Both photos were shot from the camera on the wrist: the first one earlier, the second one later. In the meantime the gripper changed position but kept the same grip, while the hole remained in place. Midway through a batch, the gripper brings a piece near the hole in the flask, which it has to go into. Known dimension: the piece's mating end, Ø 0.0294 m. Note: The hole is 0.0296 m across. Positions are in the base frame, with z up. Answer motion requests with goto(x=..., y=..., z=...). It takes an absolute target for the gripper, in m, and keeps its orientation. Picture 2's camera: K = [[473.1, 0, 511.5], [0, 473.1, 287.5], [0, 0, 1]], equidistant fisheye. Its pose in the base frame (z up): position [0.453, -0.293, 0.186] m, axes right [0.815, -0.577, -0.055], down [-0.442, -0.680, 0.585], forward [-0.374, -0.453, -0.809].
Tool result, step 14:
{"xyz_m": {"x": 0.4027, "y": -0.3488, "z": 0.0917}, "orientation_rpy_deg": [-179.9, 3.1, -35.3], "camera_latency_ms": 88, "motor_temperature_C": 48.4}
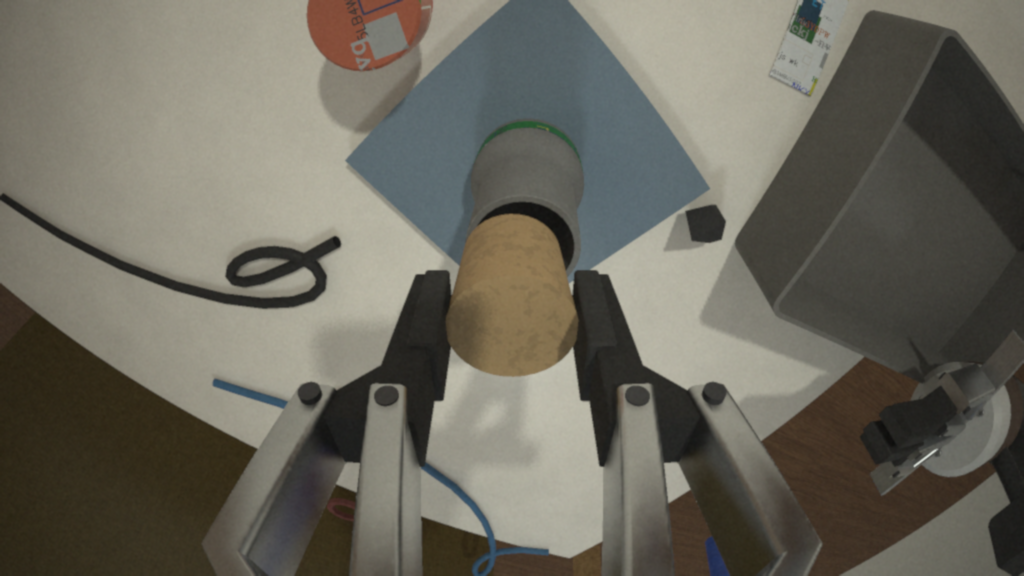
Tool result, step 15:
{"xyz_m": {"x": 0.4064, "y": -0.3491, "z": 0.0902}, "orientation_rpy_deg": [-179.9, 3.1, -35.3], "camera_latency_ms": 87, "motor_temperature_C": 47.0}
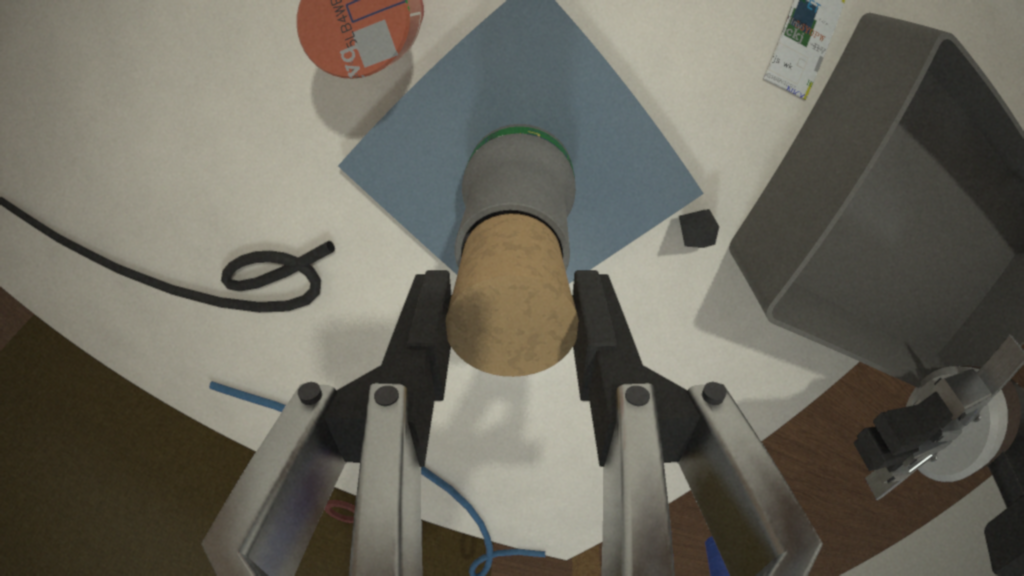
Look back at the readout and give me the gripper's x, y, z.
{"x": 0.4064, "y": -0.3491, "z": 0.0902}
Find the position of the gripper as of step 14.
{"x": 0.4027, "y": -0.3488, "z": 0.0917}
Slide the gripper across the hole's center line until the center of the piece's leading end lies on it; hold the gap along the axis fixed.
goto(x=0.4063, y=-0.3491, z=0.0902)
